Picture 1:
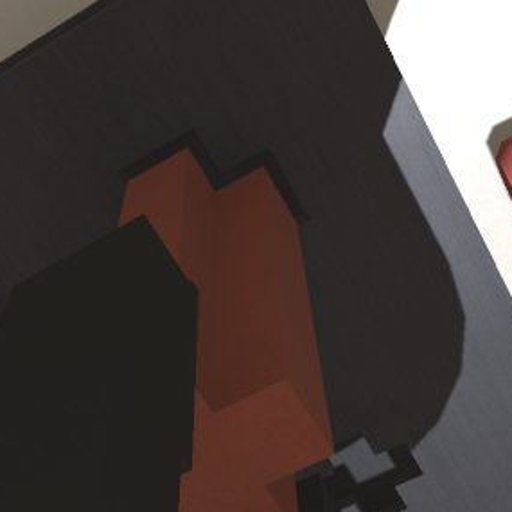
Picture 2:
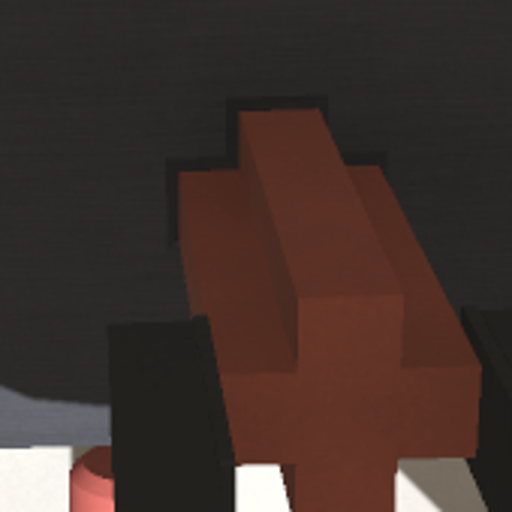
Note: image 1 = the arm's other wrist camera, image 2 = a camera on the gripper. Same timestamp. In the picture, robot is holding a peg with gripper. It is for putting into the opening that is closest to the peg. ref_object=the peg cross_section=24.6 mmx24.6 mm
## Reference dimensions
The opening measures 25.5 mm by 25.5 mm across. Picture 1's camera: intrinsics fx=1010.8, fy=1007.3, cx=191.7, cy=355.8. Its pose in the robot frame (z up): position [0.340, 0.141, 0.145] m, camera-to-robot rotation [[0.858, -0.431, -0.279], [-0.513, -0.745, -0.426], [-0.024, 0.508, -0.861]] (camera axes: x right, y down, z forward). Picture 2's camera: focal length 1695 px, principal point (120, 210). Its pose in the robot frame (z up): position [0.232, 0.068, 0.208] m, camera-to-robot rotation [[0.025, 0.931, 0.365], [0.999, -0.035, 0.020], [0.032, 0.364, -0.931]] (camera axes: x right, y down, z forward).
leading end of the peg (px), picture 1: (203, 236)
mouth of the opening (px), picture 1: (205, 230)
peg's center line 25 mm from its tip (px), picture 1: (200, 320)
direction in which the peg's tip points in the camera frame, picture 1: [0.02, -0.51, 0.86]
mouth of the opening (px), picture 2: (276, 201)
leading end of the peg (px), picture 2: (278, 205)
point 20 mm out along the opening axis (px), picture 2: (297, 264)
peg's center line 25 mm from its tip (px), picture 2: (305, 287)
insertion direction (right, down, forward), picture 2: [-0.03, -0.36, 0.93]
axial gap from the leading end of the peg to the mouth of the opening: 2 mm
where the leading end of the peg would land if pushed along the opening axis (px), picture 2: (276, 199)
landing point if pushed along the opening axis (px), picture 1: (203, 230)

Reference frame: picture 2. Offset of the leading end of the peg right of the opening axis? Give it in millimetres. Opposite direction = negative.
0
